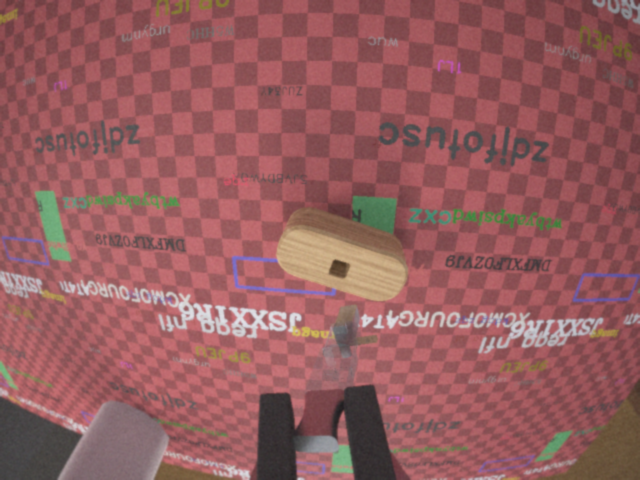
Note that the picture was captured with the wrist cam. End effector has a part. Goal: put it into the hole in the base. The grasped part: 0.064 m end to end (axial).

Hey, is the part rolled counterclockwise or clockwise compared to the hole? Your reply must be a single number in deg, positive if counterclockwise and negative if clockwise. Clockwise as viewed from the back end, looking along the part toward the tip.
33
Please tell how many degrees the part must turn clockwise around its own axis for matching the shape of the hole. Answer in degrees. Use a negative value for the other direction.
33
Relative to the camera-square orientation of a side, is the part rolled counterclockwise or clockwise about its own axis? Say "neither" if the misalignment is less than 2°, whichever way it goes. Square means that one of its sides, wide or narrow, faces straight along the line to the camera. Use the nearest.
counterclockwise
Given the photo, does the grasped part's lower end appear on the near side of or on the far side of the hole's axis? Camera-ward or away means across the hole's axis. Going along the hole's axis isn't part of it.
far side
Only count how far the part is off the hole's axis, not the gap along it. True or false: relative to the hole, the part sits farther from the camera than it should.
True
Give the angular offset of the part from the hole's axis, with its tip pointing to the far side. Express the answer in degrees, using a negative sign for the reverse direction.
8
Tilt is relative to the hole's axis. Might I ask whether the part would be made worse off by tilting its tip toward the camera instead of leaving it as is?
No
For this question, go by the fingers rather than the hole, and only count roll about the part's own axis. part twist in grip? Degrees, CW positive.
-11°
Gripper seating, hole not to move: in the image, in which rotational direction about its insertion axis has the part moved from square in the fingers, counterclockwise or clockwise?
Counterclockwise
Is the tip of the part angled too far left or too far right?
Too far right
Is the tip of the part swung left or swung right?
It's swung right.
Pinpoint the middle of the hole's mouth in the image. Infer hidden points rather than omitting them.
(339, 269)
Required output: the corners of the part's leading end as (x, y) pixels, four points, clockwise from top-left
(339, 306), (356, 304), (360, 319), (343, 321)
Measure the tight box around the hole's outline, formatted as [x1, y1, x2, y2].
[327, 258, 351, 279]
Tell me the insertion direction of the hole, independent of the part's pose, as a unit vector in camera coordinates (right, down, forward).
[0.09, -0.42, 0.90]
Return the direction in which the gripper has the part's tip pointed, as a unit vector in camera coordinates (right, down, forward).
[0.20, -0.29, 0.94]
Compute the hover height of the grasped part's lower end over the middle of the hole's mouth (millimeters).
19 mm
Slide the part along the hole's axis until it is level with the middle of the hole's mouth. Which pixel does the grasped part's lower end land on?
(350, 285)
